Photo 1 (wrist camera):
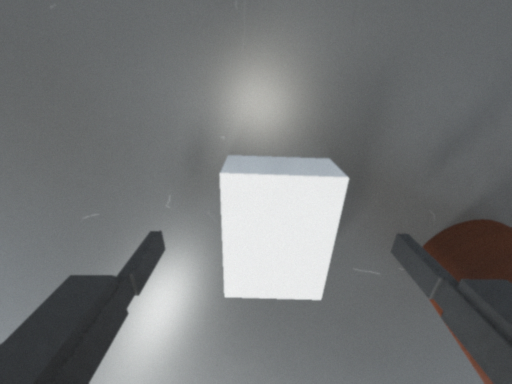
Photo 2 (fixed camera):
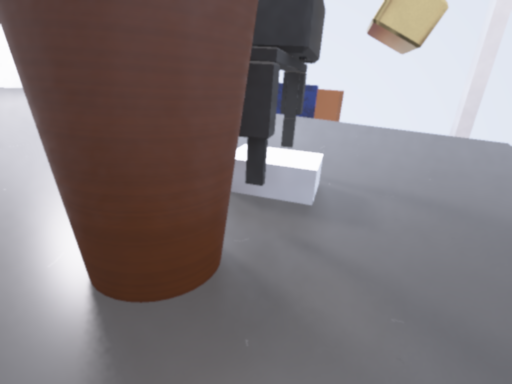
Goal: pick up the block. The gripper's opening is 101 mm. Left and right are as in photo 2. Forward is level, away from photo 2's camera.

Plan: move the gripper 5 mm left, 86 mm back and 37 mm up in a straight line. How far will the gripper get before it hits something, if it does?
About 15 mm
